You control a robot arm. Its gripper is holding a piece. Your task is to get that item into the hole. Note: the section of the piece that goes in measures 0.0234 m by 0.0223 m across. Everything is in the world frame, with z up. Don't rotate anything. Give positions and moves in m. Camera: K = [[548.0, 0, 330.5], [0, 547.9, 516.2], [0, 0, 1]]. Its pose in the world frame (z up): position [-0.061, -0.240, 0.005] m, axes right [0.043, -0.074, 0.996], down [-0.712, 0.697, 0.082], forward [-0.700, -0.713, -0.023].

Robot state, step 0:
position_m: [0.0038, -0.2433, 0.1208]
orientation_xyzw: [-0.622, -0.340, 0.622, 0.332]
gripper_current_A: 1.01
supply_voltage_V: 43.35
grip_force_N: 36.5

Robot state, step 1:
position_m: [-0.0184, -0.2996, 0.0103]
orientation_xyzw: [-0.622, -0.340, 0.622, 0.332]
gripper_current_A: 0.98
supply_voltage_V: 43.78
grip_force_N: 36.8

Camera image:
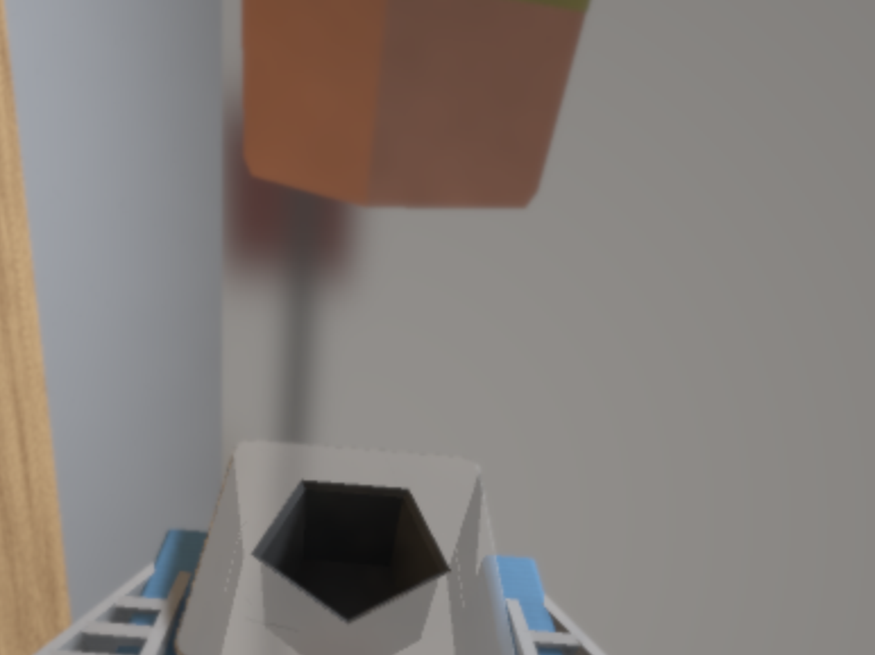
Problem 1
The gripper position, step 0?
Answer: [0.0038, -0.2433, 0.1208]
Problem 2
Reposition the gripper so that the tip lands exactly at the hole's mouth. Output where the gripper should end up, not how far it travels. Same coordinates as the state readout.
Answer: [-0.0606, -0.2979, 0.0101]
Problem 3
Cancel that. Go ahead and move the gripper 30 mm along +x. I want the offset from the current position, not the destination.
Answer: [0.0300, 0.0000, 0.0000]
